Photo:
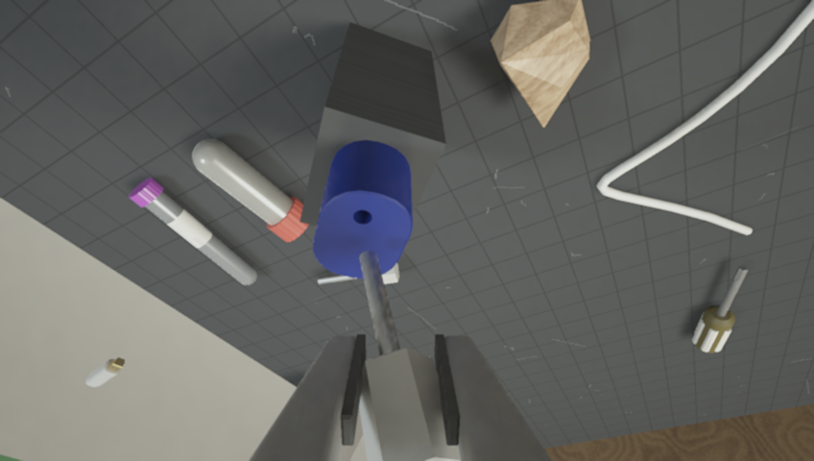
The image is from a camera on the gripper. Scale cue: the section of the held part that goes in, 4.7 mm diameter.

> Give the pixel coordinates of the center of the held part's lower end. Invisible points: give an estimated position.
(368, 256)

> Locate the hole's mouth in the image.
(362, 217)

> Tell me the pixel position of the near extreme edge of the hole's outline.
(363, 209)

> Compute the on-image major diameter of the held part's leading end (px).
18

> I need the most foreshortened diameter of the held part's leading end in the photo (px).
12

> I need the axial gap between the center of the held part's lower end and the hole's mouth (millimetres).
6.2

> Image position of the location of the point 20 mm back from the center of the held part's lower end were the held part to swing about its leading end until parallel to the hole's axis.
(363, 320)

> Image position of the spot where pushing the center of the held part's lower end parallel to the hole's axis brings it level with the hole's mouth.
(369, 240)

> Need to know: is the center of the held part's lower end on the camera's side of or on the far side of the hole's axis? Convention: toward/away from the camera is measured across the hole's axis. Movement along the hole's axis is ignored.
far side

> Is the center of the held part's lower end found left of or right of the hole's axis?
right

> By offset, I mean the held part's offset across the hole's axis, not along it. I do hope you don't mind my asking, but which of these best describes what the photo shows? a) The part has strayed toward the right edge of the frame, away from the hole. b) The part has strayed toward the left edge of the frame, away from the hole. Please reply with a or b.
a

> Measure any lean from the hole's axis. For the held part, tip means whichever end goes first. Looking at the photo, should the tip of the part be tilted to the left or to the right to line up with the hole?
To the right.

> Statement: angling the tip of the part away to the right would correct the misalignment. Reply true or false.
true
